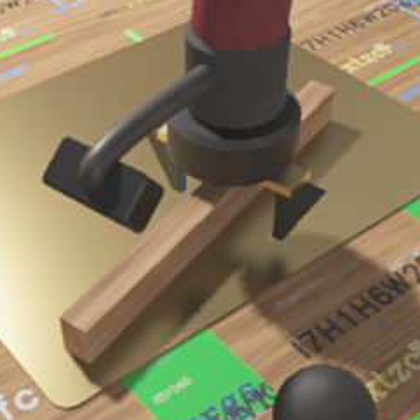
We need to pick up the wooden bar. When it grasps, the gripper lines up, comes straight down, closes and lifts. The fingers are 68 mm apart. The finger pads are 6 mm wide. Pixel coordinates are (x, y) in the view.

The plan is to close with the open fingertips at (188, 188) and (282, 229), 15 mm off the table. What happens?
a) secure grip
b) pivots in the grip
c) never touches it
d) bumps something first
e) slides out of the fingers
a
